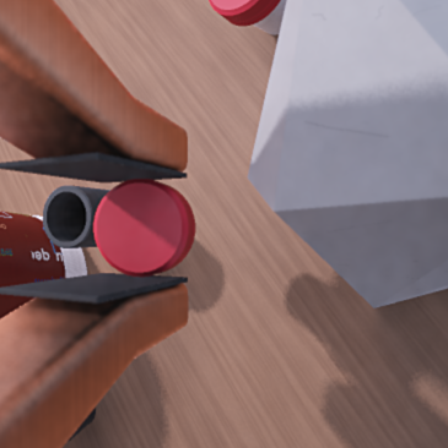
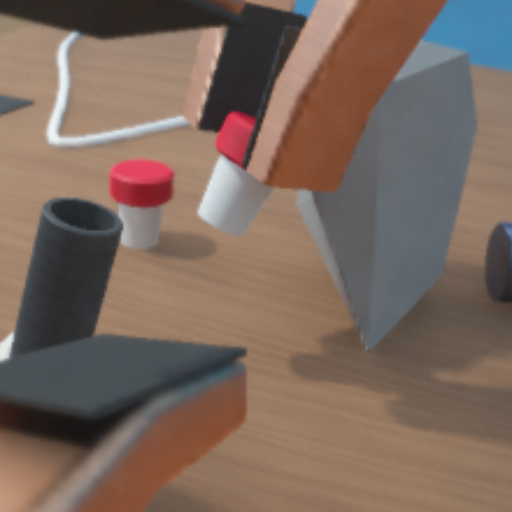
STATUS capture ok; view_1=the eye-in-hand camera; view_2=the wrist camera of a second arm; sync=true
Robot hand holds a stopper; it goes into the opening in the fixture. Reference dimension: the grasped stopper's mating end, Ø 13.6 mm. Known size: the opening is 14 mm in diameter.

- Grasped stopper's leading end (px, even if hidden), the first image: (168, 228)
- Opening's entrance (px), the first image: (65, 216)
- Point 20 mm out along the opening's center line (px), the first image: (12, 215)
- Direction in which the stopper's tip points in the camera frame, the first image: [0.32, 0.00, 0.95]
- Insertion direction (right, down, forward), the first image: [0.52, 0.00, 0.86]
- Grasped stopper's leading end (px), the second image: (220, 223)
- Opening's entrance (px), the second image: (83, 214)
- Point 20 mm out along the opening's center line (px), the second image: (106, 126)
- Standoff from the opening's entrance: 1.3 mm
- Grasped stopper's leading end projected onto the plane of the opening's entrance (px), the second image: (219, 228)
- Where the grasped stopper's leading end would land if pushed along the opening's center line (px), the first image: (171, 228)
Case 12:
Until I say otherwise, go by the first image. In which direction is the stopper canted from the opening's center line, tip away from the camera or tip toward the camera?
Away
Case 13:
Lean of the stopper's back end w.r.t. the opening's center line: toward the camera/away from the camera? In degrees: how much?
12.2 degrees toward
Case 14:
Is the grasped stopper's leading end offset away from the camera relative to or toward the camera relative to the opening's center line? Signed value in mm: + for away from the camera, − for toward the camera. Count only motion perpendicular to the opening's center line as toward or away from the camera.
-32.0
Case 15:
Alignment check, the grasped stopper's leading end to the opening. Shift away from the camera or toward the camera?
Away
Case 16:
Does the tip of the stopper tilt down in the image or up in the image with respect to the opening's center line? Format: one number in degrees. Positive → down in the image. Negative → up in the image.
0.6
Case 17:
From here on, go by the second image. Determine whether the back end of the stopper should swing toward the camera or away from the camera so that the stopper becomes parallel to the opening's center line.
Toward
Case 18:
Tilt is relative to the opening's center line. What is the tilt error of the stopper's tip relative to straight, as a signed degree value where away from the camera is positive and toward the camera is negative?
-6.6°
